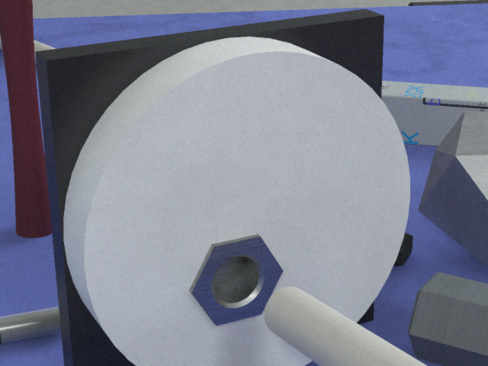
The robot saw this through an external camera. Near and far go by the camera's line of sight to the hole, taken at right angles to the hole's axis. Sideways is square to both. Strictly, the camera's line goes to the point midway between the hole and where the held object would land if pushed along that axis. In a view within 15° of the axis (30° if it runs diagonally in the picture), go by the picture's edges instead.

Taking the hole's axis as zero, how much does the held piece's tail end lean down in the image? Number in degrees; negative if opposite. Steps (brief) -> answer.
Tip at (286, 310)
30 mm back along its center line: (345, 349)
If it were straight, that would be at (343, 362)
The difference has a component of 11.2 px up in the image
At about 4.01 px/mm, that's 11.2 / 4.01 = 2.8 mm
Its tail end leans asin(2.8 / 30) = 5° that way, so its tip points down in the image
So: -5

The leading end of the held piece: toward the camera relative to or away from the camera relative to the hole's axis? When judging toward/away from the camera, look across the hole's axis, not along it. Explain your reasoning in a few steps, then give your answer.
Tip at (286, 310), hole at (238, 281)
Gap along the axis ≈ 23.3 mm
Pushed straight in, it lands at (248, 276)
Its miss has a component of 4.4 px away from the camera
Scale that way ≈ 2.75 px/mm
Offset = 4.4 / 2.75 = 1.6 mm
So: away

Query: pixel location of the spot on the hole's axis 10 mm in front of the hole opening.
(253, 295)

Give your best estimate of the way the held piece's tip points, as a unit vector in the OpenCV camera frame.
[-0.46, -0.22, 0.86]

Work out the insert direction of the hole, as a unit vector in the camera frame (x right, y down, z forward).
[-0.44, -0.33, 0.83]

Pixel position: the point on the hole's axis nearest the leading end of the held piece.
(275, 316)

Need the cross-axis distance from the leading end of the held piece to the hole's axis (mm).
3.5 mm

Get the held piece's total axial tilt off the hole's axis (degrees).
7 degrees
